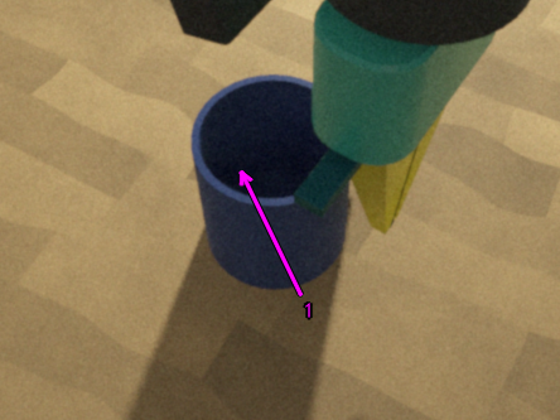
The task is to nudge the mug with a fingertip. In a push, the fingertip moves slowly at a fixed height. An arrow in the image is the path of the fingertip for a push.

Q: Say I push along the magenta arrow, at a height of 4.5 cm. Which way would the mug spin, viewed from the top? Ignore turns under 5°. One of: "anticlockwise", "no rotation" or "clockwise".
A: clockwise
